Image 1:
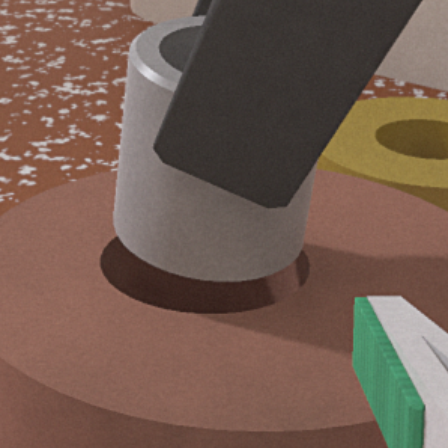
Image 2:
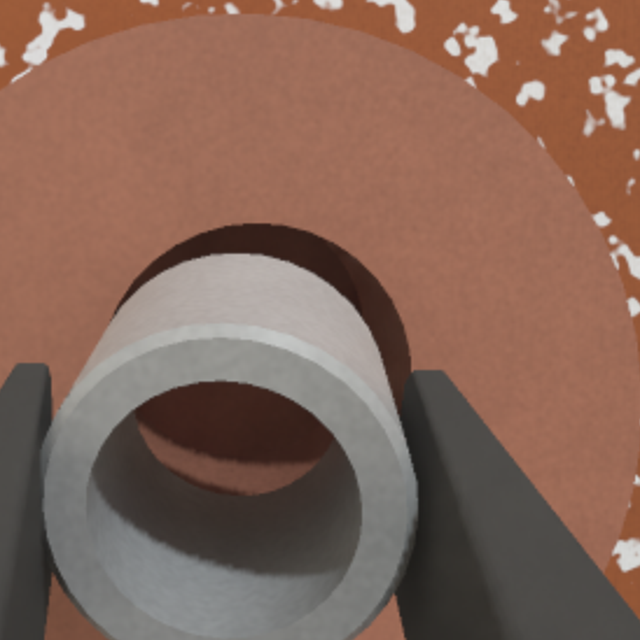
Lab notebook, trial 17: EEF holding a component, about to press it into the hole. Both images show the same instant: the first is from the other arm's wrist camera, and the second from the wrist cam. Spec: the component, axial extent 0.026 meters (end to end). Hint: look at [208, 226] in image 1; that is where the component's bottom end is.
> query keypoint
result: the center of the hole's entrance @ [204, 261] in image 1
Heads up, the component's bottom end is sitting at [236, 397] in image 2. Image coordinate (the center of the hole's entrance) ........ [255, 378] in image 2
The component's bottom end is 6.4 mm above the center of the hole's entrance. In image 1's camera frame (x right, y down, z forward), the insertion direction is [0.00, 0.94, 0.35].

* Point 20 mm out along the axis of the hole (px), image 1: [207, 126]

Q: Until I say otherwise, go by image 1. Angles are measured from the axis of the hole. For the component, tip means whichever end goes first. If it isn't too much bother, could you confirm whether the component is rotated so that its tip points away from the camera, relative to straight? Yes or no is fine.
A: Yes

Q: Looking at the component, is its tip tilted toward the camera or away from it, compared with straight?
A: away

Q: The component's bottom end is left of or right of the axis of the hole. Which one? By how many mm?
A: 0 mm

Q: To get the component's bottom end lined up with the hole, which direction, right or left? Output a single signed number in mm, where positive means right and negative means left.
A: 0

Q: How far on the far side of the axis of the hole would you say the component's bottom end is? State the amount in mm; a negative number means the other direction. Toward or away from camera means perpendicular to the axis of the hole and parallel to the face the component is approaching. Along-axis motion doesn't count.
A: -2

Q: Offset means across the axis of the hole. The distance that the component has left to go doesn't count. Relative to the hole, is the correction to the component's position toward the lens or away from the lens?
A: Away from the lens
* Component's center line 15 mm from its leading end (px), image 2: [229, 457]
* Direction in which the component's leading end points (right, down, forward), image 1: [-0.08, 0.89, 0.45]

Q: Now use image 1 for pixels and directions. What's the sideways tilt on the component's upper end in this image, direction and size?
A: Right, 5°

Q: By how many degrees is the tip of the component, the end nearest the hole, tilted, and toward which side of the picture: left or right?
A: 5° to the left
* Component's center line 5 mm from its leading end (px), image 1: [212, 194]
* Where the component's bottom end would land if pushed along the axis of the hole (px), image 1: [207, 268]
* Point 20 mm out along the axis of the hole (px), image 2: [275, 429]
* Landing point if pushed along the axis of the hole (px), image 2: [232, 383]
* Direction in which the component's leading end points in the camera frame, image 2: [0.12, -0.22, 0.97]

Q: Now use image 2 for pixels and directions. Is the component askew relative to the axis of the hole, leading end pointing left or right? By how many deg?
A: Right, 6°
